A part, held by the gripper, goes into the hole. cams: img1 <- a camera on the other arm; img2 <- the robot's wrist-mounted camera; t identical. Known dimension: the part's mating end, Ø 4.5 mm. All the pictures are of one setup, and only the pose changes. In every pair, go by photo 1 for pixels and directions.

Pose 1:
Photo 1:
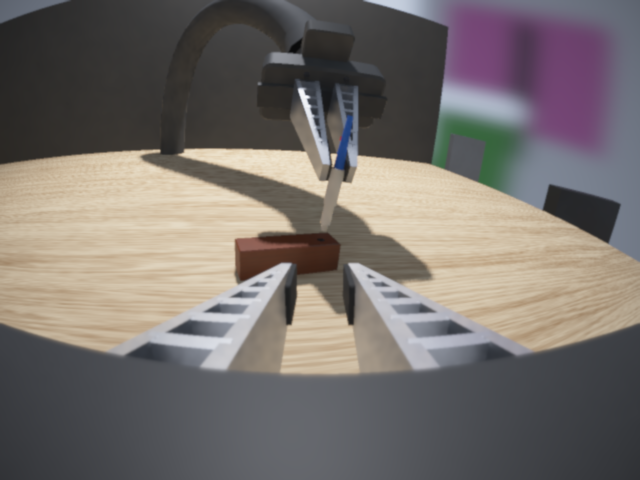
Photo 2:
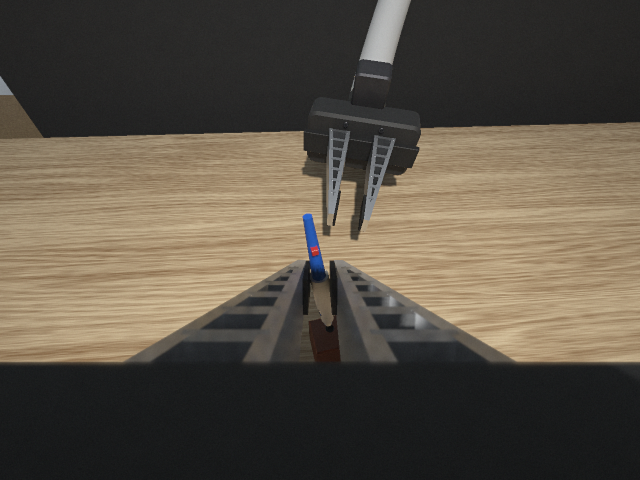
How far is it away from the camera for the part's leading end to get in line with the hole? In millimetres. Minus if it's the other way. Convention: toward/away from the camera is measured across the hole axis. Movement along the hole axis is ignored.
-0.6

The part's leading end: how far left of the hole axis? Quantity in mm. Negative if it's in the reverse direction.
-1.0

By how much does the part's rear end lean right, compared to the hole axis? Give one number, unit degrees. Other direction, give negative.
+7

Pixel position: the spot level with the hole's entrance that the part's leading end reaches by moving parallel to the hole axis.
(322, 239)

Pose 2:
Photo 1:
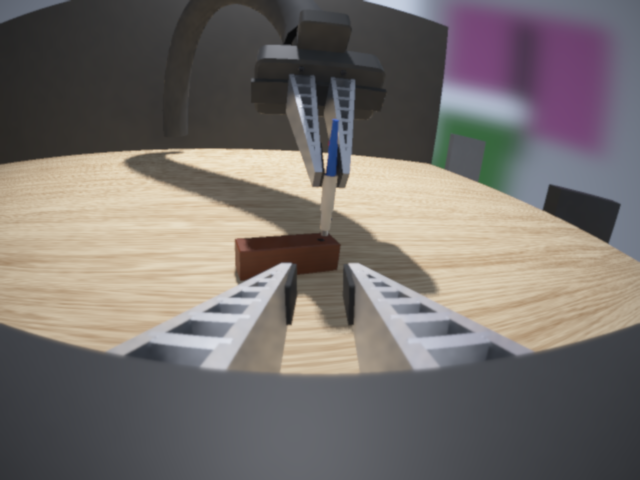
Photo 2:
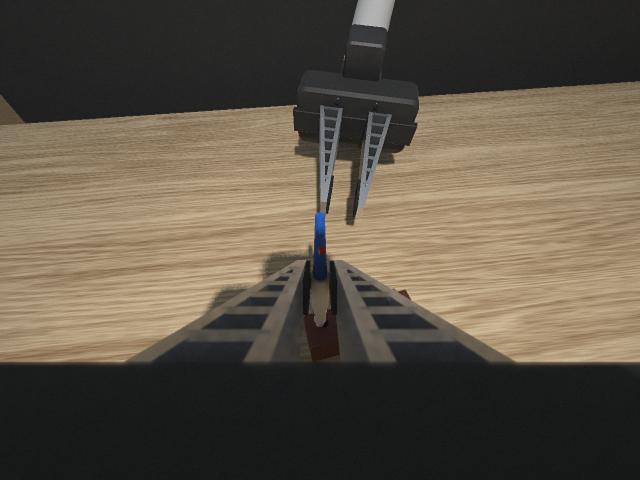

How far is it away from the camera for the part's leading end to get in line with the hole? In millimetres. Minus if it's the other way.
-2.2

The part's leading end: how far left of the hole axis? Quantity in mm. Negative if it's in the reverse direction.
-2.0

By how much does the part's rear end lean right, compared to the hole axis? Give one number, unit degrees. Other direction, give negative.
-1

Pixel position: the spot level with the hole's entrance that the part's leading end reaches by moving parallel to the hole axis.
(323, 238)
